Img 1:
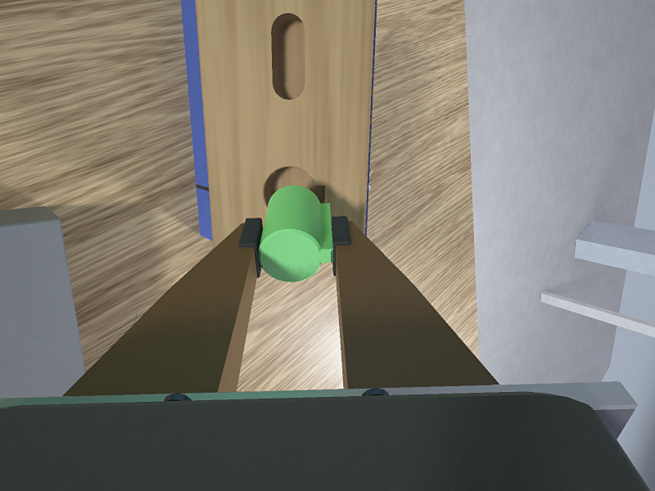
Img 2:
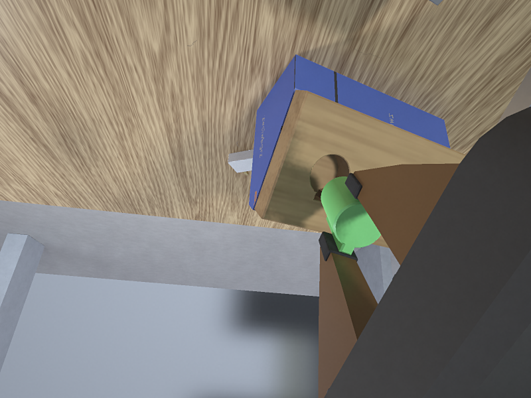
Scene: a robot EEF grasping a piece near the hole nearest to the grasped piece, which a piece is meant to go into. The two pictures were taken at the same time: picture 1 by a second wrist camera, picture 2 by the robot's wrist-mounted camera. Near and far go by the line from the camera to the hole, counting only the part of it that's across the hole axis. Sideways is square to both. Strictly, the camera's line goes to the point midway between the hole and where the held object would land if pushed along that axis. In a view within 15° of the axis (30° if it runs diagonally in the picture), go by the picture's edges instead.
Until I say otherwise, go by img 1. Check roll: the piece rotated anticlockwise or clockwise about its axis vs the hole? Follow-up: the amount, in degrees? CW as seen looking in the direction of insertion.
anticlockwise, 1°

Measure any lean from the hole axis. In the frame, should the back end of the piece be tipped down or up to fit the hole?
up

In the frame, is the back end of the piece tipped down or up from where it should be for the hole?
down

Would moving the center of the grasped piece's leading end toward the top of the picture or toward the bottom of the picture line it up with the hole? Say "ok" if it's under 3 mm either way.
ok

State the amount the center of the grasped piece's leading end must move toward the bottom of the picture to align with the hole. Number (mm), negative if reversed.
-2.0

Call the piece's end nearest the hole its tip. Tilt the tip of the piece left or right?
Right
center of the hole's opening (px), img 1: (290, 194)
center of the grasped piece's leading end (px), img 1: (294, 209)
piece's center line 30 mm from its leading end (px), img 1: (291, 250)
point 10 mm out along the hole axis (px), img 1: (285, 198)
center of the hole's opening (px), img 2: (330, 175)
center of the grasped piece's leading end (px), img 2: (341, 195)
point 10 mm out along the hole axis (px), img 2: (338, 180)
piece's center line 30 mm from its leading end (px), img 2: (356, 221)
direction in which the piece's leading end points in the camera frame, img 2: [0.00, -0.37, 0.93]
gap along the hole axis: 20.4 mm
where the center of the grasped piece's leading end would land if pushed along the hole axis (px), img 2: (323, 184)
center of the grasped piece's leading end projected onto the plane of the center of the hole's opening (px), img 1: (302, 199)

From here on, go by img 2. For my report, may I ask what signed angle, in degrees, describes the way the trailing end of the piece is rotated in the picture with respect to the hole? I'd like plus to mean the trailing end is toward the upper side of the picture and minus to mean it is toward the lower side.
-10°
